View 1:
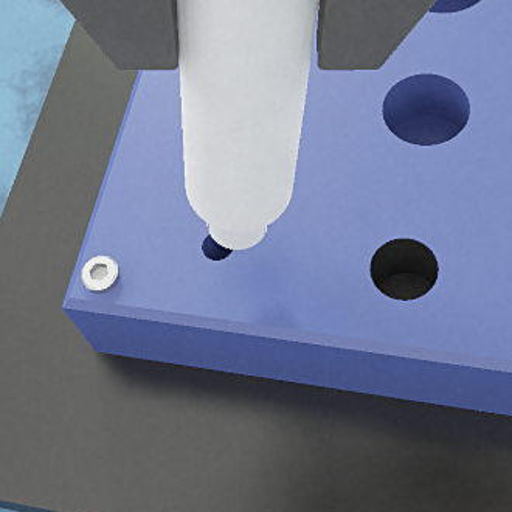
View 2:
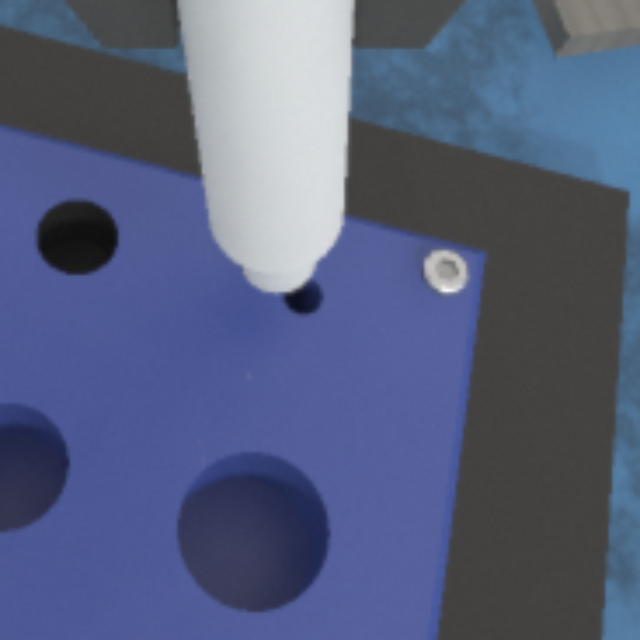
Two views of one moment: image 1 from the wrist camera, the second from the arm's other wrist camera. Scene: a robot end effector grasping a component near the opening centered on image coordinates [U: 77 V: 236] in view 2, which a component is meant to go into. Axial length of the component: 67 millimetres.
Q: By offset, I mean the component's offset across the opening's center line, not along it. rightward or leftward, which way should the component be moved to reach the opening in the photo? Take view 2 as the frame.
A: leftward
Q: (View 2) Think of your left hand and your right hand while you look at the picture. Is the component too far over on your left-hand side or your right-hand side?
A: It's too far over on the right-hand side.
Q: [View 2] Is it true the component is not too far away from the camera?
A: Yes
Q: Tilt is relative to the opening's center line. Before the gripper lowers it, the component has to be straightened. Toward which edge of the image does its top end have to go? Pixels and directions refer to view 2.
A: Right
